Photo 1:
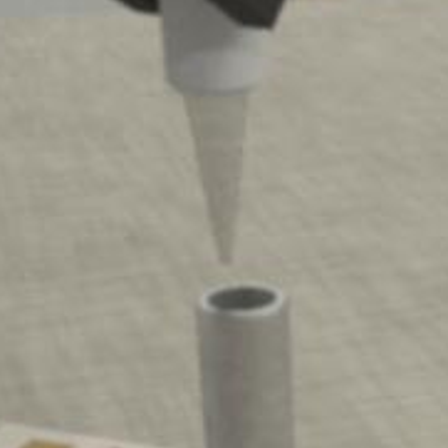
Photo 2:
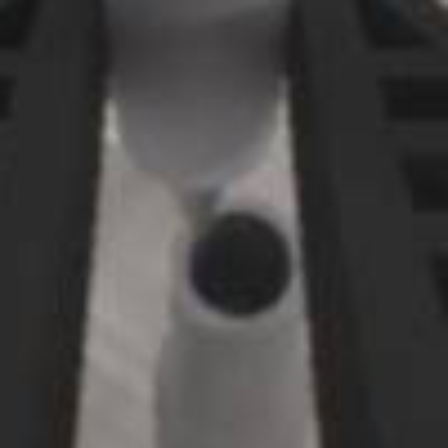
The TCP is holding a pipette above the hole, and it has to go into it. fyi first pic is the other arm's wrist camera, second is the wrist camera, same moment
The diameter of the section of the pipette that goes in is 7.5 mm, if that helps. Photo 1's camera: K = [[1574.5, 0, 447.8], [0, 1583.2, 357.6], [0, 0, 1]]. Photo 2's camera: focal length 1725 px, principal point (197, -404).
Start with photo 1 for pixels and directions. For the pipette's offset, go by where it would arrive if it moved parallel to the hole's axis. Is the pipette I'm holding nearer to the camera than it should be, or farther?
It's farther than it should be.
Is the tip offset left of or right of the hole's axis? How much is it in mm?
Left, 2 mm
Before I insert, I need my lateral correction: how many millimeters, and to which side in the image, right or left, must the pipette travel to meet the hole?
2 mm, right
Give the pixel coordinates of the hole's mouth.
(242, 298)
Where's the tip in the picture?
(225, 262)
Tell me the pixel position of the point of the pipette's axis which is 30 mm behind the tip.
(210, 9)
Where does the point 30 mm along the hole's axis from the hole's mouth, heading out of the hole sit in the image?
(227, 45)
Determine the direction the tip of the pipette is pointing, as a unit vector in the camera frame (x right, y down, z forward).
[0.00, 0.92, 0.39]
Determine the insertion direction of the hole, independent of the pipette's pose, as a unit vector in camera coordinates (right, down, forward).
[0.00, 0.92, 0.39]
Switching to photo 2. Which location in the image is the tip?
(197, 229)
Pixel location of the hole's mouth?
(239, 263)
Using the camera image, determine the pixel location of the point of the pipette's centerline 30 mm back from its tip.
(197, 58)
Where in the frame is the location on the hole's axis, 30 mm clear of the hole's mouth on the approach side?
(248, 101)
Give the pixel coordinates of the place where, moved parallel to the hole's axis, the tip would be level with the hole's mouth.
(197, 245)
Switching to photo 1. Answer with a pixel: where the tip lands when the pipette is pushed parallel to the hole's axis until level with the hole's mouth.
(227, 290)
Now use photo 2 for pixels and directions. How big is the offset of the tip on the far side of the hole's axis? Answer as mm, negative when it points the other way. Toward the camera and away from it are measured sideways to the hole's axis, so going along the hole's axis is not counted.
1
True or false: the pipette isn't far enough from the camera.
False
